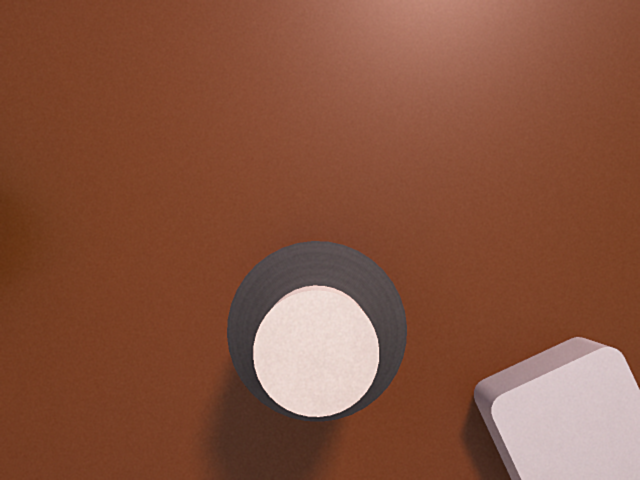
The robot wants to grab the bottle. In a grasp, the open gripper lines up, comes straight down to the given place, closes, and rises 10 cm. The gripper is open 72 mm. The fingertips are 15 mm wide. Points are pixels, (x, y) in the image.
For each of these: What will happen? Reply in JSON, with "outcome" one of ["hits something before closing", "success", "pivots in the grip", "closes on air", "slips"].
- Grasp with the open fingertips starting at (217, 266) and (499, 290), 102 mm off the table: {"outcome": "slips"}
